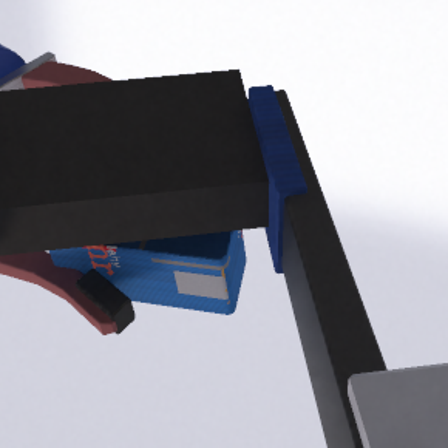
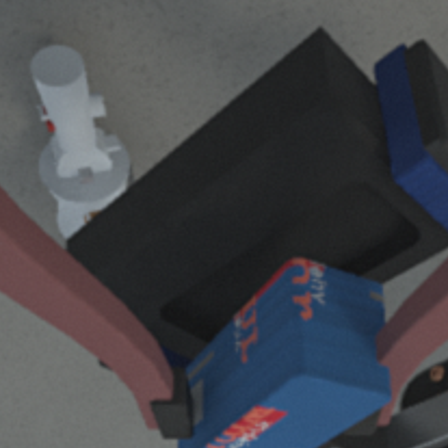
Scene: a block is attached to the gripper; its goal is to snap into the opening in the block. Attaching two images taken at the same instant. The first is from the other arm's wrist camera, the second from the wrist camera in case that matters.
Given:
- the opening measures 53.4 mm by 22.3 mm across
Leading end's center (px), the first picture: (140, 220)
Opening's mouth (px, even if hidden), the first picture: (118, 190)
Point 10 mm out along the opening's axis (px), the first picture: (123, 217)
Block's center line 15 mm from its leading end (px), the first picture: (150, 257)
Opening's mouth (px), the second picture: (282, 277)
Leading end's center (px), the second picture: (270, 336)
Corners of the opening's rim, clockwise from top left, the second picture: (151, 313), (359, 174), (428, 237), (226, 352)
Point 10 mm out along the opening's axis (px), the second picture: (287, 319)
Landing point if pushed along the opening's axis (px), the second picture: (266, 288)
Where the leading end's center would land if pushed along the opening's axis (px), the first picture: (136, 188)

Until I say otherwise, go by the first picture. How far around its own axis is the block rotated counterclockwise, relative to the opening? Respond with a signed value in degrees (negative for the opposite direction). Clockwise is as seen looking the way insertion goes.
19.6

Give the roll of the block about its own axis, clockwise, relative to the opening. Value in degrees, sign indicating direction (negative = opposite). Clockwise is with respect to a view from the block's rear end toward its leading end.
-19.6

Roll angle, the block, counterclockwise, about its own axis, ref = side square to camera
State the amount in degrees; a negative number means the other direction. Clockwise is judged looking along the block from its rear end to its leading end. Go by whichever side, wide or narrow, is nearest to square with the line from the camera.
29.8

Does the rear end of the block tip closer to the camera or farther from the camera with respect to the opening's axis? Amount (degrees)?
1.6° closer

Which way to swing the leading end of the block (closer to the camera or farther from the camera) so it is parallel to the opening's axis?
Closer

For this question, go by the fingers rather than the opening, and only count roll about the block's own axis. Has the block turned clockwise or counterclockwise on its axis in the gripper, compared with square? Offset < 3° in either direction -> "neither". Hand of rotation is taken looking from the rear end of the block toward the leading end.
Clockwise
